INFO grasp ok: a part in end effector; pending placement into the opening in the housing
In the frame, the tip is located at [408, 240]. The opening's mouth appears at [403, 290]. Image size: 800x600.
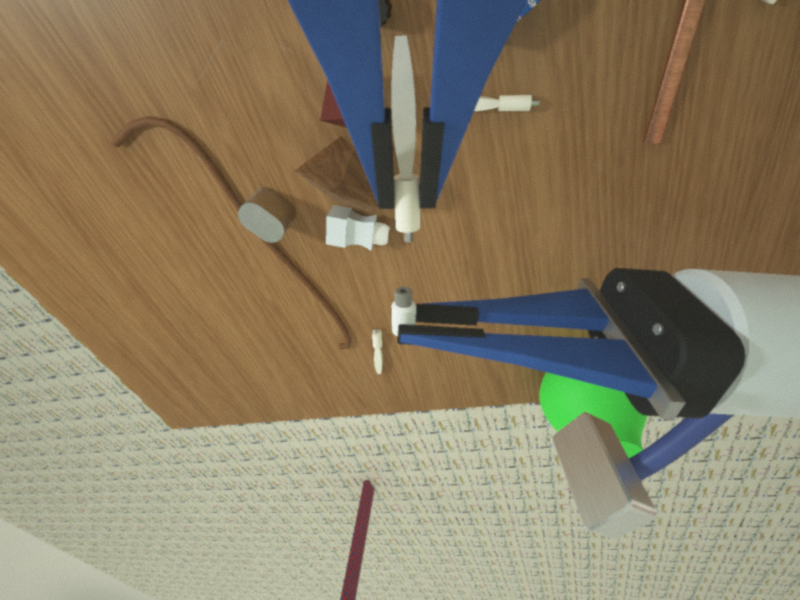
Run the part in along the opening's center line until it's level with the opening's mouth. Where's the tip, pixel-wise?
[408, 292]
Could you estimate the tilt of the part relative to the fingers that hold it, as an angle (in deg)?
30°
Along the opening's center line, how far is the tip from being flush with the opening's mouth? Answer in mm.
26 mm
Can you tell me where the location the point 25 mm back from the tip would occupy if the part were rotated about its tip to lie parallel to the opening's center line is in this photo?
[408, 179]
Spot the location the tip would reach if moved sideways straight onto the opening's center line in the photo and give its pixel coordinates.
[403, 238]
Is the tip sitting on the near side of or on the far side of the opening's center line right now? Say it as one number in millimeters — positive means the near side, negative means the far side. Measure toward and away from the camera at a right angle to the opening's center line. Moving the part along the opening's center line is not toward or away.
2
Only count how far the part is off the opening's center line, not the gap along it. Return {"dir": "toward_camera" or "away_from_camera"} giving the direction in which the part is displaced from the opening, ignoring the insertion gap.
{"dir": "toward_camera"}
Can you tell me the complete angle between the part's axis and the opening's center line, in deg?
2°
